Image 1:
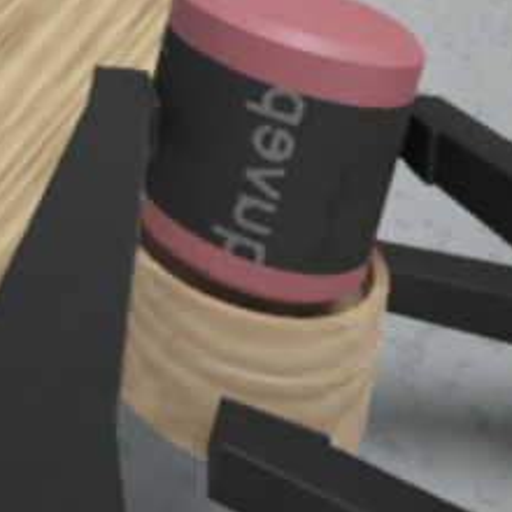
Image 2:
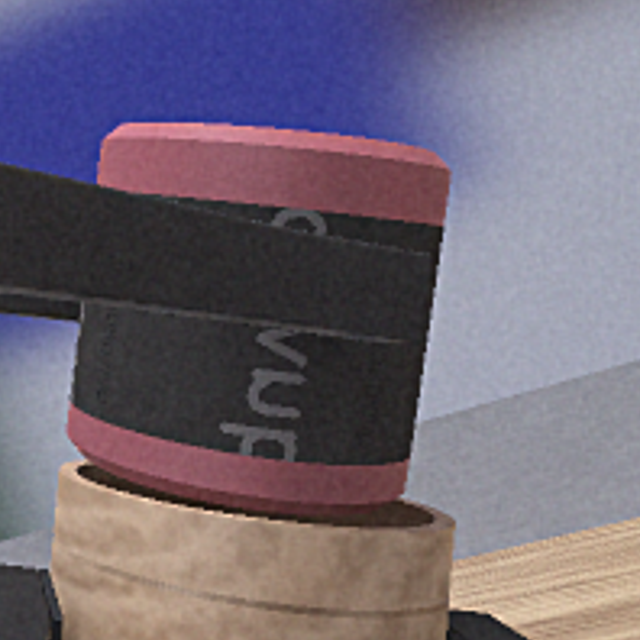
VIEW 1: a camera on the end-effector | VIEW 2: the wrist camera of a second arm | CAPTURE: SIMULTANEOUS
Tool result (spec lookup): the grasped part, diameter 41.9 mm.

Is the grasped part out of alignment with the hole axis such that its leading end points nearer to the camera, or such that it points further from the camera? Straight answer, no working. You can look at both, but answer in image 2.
further

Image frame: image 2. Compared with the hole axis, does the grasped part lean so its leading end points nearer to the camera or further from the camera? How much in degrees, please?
further, 5°

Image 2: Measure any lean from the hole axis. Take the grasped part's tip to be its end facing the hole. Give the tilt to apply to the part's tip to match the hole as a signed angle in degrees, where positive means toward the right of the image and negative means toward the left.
+3°

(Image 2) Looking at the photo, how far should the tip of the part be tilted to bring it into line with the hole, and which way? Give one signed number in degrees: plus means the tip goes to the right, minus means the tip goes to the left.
3°

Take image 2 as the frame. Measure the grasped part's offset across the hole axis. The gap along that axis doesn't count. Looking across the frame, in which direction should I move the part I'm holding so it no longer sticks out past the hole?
To the right.

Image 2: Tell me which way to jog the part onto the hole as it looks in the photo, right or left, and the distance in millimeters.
Right, 3 millimeters

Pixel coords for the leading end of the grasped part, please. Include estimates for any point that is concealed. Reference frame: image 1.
(239, 228)

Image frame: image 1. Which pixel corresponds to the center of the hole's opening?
(246, 233)

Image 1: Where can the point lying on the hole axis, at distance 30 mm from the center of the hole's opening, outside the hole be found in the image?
(269, 75)

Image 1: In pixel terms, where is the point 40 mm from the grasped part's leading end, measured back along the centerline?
(294, 16)

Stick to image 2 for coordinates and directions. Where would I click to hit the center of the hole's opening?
(247, 490)

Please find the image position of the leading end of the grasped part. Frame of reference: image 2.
(226, 470)

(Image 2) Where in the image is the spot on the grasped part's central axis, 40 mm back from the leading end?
(268, 160)

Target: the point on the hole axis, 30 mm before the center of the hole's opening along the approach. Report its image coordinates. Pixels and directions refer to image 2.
(267, 256)

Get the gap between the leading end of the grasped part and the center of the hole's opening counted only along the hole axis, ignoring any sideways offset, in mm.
2 mm

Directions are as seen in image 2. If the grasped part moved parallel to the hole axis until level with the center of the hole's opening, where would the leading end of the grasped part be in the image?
(225, 486)

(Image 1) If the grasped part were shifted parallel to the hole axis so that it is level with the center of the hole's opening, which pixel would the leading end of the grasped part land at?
(237, 239)

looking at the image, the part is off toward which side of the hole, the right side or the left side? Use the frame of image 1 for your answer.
the left side

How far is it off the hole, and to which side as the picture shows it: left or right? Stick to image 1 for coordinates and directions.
1 mm to the left

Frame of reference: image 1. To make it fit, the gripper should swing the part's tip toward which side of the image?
Right

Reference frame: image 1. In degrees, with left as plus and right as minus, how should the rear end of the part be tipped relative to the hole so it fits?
+6°
